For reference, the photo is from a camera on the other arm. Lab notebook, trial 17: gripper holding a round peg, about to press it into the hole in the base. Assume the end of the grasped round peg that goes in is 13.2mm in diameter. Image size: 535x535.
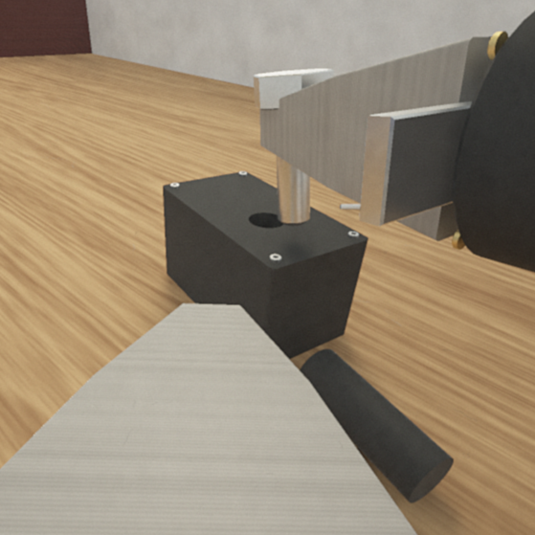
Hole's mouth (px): [266, 220]
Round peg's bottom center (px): [293, 222]
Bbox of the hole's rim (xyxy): [248, 212, 284, 228]
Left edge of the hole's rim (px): [248, 218]
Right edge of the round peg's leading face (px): [304, 221]
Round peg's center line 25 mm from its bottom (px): [293, 161]
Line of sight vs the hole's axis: 65°
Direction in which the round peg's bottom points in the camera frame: [0.08, 0.87, 0.48]
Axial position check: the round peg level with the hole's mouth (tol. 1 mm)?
No
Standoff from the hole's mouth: 7.5 mm
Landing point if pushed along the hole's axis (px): [291, 238]
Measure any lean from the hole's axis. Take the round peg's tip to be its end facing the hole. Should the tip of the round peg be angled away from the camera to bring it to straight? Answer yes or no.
yes
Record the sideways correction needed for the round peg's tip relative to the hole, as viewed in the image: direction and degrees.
Left, 8°
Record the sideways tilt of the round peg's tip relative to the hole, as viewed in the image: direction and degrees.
Right, 8°
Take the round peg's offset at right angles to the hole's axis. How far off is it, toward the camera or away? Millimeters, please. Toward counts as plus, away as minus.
+15.7 mm
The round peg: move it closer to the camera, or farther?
Farther
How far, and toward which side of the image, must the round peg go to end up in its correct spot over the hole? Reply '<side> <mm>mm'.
left 12.0mm
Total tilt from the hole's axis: 9°
